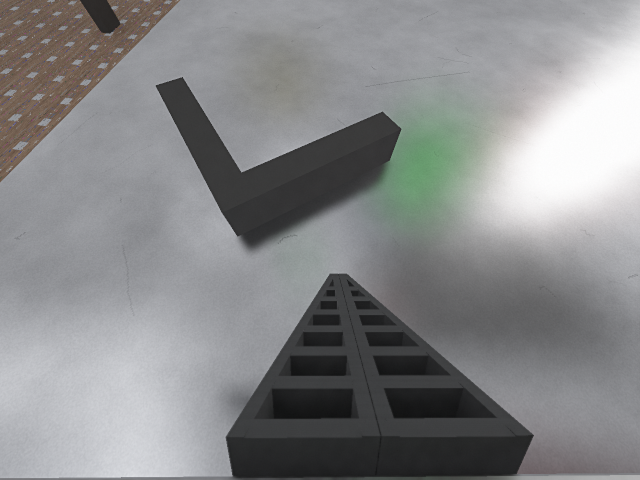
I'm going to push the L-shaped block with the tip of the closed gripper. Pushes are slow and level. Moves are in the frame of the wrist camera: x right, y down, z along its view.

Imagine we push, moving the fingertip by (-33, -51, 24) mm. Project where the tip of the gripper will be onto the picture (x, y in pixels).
(276, 184)

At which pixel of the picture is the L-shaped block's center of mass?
(260, 157)

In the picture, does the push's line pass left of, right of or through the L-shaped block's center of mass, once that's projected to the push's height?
Through it

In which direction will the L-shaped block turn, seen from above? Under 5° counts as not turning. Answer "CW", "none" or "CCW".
none

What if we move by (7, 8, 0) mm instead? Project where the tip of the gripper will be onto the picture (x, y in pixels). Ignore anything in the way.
(353, 300)
